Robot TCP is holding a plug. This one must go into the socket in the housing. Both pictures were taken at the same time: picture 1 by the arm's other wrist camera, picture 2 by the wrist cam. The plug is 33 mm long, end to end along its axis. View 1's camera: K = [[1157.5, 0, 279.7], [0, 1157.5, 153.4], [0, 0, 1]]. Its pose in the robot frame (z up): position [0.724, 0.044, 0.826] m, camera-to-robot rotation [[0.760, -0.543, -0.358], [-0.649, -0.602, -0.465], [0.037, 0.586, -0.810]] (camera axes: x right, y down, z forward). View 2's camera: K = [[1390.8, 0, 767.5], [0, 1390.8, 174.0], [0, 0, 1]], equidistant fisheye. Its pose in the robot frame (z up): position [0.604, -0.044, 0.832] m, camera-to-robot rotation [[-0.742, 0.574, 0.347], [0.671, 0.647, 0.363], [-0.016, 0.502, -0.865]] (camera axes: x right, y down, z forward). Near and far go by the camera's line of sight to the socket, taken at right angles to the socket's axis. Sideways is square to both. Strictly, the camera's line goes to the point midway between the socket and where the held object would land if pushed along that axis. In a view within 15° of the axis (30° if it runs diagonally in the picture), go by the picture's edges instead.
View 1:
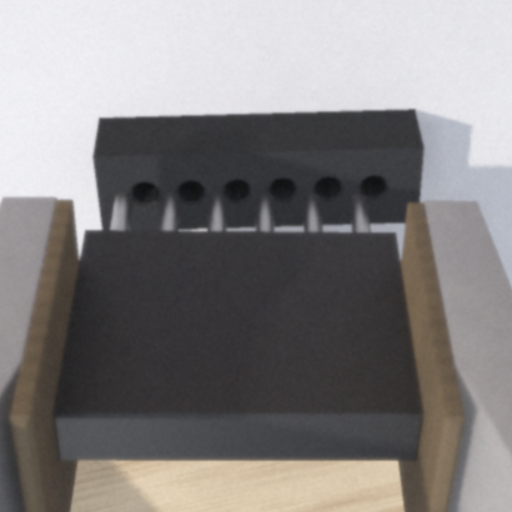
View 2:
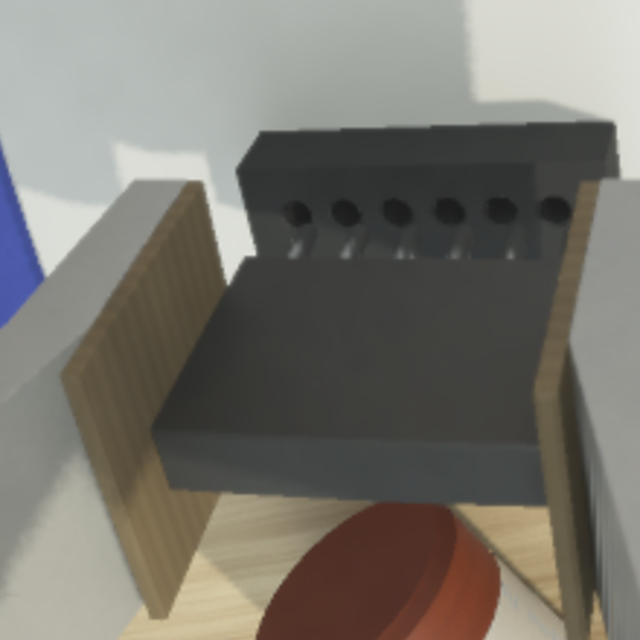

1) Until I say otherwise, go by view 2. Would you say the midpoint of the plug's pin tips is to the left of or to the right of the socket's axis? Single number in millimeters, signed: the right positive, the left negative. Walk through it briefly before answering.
Leading end at [438, 234], socket at [422, 214]
Gap along the axis ≈ 2.4 mm
Pushed straight in, it lands at [444, 220]
Its miss has a component of 22.7 px to the right
Scale that way ≈ 10.63 px/mm
Offset = 22.7 / 10.63 = 2.1 mm
So: 2.1
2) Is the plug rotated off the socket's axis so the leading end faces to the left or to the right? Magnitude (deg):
Left, 1°
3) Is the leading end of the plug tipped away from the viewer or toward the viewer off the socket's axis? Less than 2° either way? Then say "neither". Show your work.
Leading end at [438, 234]
30 mm back along its center line: [361, 446]
If it were straight, that would be at [355, 449]
The difference has a component of 4.9 px toward the viewer
At about 9.38 px/mm, that's 4.9 / 9.38 = 0.5 mm
Its back end leans asin(0.5 / 30) = 1° that way, so its leading end points away from the viewer
So: neither
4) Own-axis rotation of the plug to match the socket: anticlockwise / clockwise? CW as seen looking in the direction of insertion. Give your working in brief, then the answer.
Across its leading end, its midline runs from [302, 233] to [581, 235]
Matched to the socket, that would run from [303, 237] to [581, 230]
So it's rolled about 2° clockwise
So: Anticlockwise
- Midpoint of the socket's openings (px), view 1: [259, 190]
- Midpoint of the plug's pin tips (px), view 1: [241, 199]
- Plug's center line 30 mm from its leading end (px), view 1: [239, 413]
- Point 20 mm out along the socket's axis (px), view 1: [264, 316]
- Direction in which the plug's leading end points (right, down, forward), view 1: [-0.02, -0.59, 0.80]
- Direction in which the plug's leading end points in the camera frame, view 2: [0.00, -0.49, 0.87]
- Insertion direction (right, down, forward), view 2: [0.02, -0.50, 0.86]
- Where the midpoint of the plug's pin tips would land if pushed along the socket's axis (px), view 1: [241, 186]
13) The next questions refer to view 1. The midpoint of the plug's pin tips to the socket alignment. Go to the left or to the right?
Right
